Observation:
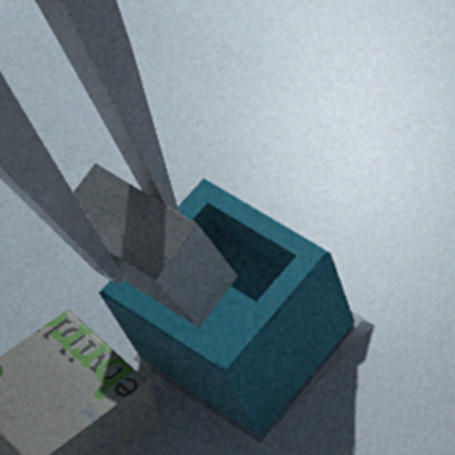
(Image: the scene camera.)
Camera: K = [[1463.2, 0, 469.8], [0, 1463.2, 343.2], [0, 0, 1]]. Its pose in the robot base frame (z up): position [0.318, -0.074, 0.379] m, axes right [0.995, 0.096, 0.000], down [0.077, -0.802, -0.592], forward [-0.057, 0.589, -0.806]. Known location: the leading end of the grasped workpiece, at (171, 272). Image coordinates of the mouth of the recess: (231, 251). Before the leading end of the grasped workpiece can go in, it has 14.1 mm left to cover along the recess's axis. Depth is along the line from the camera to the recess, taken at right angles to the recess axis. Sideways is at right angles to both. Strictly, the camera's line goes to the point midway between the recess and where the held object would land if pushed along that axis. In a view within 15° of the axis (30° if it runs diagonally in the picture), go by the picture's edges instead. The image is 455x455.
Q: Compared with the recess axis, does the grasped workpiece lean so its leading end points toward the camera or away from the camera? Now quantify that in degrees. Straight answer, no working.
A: Away, 8.1°
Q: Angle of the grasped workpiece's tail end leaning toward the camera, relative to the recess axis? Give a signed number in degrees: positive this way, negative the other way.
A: 8.1
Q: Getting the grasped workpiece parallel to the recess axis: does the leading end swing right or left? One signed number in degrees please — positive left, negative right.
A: 5.9
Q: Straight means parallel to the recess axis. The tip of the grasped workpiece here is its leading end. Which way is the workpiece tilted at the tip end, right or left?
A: Right
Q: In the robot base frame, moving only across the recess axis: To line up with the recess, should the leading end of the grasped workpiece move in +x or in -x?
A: +x
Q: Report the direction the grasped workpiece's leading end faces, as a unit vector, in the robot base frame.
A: [0.10, 0.32, -0.94]
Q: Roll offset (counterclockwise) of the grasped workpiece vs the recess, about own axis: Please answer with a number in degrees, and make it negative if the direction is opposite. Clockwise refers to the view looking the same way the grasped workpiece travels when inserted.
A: 1.2
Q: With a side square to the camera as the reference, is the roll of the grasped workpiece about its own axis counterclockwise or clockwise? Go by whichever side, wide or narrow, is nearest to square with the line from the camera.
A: Counterclockwise
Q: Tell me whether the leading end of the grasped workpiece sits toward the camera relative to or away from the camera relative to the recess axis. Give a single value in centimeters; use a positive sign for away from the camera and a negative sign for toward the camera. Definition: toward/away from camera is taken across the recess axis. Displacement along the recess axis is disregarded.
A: -0.76
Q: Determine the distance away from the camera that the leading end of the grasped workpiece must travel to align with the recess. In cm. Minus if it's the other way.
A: 0.76
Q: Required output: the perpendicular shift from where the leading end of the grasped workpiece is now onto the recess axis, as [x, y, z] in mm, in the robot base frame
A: [11.2, 15.9, 3.4]
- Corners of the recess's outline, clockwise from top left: (207, 202), (297, 255), (256, 302), (167, 246)
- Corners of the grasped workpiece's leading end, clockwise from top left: (143, 218), (237, 276), (199, 328), (105, 269)
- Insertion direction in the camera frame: [0.10, 0.47, 0.88]
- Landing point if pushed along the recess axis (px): (184, 297)
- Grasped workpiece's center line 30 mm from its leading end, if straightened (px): (139, 214)
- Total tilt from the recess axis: 10.0°
